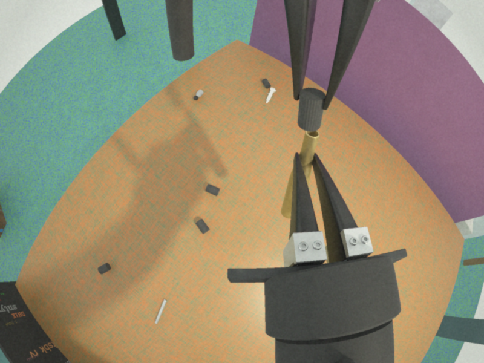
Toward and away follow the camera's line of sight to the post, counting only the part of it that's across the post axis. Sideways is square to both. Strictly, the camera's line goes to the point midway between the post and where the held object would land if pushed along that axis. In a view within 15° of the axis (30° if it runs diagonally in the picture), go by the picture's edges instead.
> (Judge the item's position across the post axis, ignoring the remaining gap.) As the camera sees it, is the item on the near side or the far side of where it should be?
the near side
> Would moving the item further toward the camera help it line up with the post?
No
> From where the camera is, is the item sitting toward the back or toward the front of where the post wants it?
front
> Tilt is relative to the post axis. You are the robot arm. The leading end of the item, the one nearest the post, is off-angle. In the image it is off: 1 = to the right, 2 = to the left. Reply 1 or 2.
1
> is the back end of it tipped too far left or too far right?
left
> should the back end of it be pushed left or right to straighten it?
right
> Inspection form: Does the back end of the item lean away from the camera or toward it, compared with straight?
The back end leans 6° toward the camera.
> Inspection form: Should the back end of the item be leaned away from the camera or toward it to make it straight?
The back end should be leaned 6° away from the camera.
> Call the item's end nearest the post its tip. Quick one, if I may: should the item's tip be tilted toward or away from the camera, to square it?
Toward
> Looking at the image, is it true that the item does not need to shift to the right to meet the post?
No
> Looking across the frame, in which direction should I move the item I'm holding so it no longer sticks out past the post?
To the right.
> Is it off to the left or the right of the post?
left
